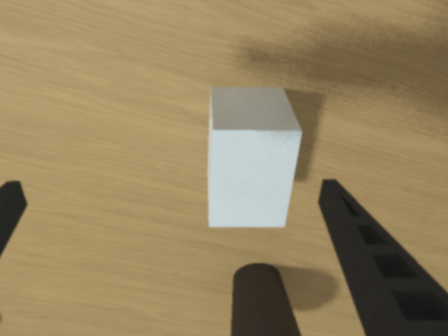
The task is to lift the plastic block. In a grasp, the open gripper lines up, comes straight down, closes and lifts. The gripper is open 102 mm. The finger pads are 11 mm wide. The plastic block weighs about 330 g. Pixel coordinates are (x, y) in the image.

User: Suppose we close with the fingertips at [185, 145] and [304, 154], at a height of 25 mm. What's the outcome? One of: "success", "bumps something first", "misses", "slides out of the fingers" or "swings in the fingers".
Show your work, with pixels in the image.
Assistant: Way in: clear.
The fingers overlap it by 40 mm from their tips.
Width at the pads: 62 mm
Once gripped, the pads press on it about 5° from head-on.
Weight: about 330 g
Center of mass: [246, 155], 2 mm horizontally from the middle of where it's gripped
The pads can hold that.
Answer: success
